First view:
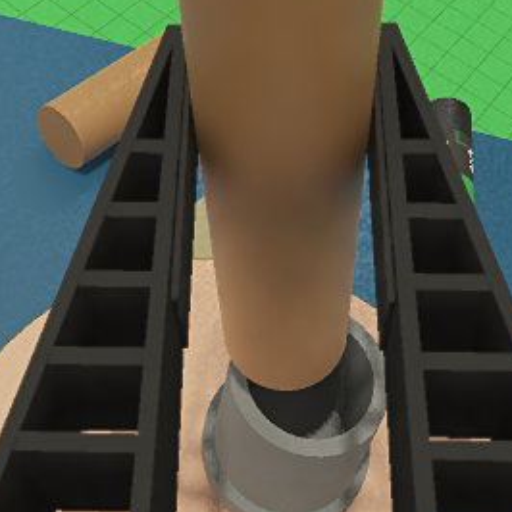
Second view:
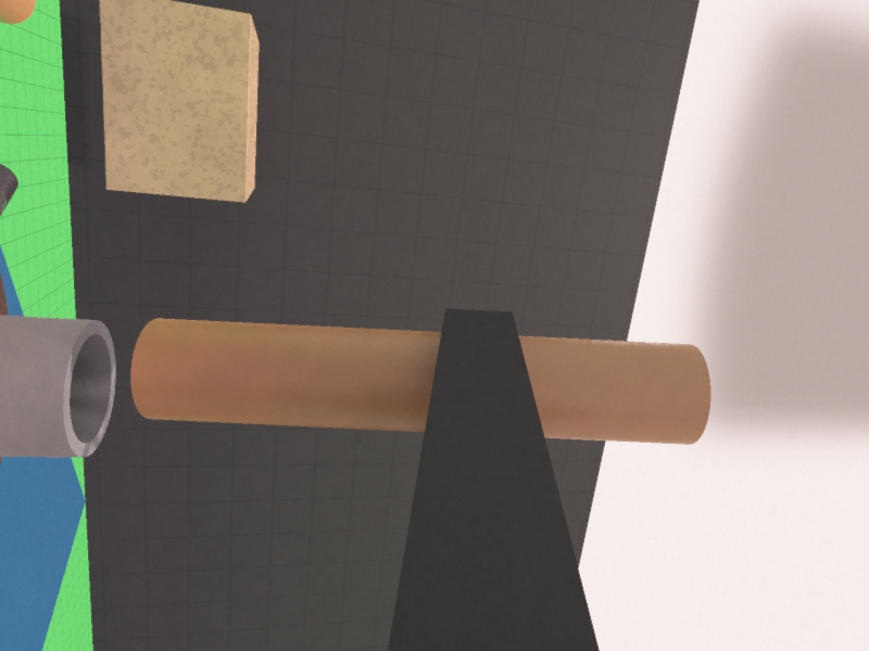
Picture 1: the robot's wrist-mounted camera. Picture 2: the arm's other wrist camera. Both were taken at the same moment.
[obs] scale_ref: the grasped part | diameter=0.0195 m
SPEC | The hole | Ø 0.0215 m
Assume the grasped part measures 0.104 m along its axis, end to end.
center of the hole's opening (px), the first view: [310, 374]
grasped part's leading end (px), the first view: [284, 328]
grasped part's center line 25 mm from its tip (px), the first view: [283, 259]
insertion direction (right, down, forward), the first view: [-0.10, 0.69, 0.72]
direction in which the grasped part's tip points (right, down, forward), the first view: [0.06, 0.61, 0.79]
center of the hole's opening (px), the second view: [92, 388]
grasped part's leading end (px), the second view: [156, 368]
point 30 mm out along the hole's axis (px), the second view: [250, 393]
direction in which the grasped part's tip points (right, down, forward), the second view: [-1.00, -0.05, 0.00]
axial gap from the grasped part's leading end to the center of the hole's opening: 12.5 mm
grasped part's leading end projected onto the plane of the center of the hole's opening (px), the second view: [86, 365]
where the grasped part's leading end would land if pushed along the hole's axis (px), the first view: [274, 364]

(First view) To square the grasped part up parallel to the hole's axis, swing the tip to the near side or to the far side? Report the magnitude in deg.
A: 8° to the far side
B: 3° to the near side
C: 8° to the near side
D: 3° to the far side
C

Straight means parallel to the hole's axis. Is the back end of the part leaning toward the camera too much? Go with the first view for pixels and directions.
Yes

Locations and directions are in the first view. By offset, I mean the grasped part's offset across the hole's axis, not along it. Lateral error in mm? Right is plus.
-6.1 mm

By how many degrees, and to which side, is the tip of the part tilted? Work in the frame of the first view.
6° to the right
